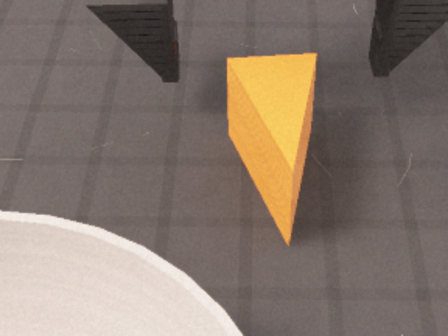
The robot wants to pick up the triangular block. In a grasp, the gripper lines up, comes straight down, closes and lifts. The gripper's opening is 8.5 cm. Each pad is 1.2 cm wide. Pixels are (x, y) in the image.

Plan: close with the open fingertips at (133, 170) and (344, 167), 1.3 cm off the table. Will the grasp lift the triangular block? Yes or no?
Yes
